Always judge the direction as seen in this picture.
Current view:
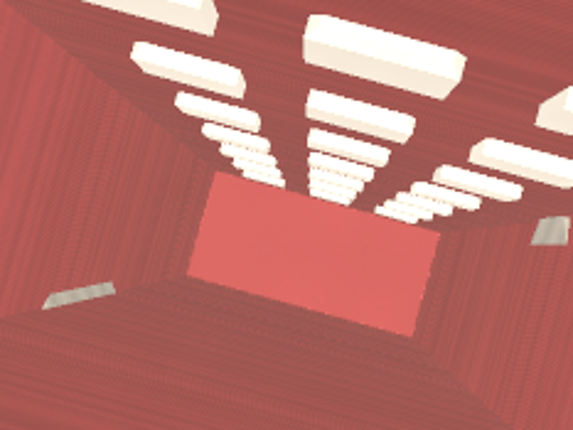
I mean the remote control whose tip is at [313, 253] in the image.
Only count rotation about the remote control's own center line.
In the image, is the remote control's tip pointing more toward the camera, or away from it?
Away

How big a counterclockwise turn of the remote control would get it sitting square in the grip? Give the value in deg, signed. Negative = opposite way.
15

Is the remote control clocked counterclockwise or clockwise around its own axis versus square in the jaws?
Clockwise
